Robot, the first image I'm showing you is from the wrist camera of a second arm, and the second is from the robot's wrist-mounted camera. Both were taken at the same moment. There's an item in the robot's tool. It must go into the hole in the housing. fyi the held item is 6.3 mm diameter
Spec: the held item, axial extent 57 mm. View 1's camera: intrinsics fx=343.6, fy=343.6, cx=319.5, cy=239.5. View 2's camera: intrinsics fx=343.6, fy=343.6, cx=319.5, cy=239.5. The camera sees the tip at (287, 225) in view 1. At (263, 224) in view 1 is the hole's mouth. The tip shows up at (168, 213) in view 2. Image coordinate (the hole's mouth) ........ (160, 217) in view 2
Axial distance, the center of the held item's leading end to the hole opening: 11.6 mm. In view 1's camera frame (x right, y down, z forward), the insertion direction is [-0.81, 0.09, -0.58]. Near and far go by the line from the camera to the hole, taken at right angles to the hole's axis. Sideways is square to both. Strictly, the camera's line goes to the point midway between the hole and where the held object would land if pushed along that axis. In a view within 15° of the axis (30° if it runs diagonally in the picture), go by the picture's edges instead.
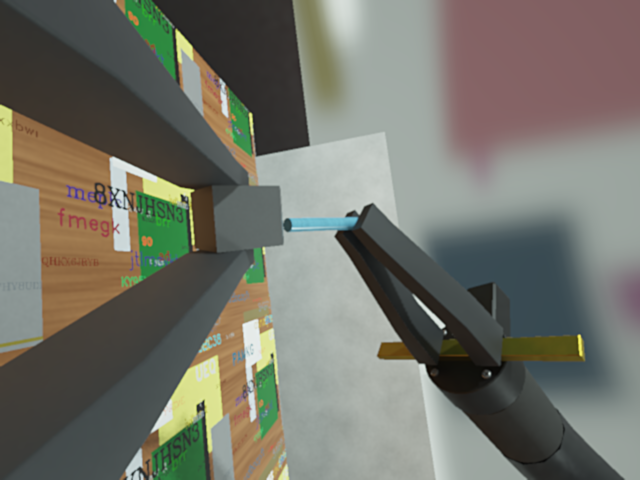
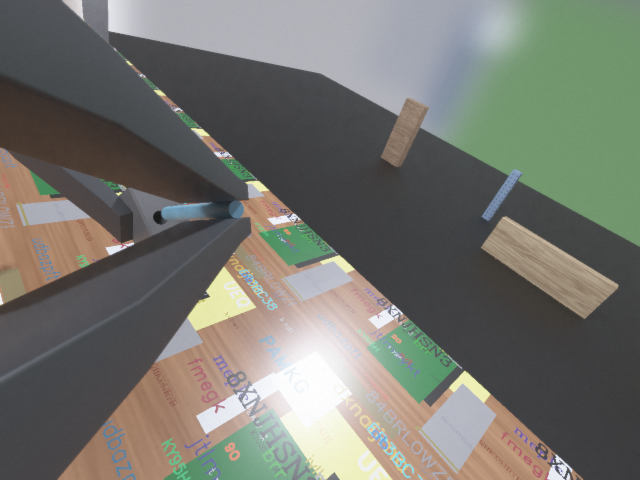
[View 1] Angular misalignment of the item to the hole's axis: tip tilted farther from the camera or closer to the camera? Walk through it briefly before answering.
Tip at (287, 225)
30 mm back along its center line: (334, 223)
If it were straight, that would be at (341, 221)
The difference has a component of 6.1 px farther from the camera
At about 1.27 px/mm, that's 6.1 / 1.27 = 4.8 mm
Its tail end leans asin(4.8 / 30) = 9° that way, so its tip points closer to the camera
Answer: Closer
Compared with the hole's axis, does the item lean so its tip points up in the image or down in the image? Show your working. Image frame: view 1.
Tip at (287, 225)
30 mm back along its center line: (334, 223)
If it were straight, that would be at (341, 221)
The difference has a component of 2.3 px down in the image
At about 2.04 px/mm, that's 2.3 / 2.04 = 1.1 mm
Its tail end leans asin(1.1 / 30) = 2° that way, so its tip points up in the image
Answer: Up
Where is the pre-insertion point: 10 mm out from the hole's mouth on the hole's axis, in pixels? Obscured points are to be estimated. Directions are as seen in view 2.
(168, 213)
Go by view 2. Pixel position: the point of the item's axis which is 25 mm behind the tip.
(193, 211)
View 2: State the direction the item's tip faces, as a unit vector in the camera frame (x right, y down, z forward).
[-0.73, -0.03, 0.69]
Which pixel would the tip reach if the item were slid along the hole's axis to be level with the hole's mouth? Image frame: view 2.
(158, 217)
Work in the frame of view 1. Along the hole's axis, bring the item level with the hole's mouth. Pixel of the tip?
(263, 226)
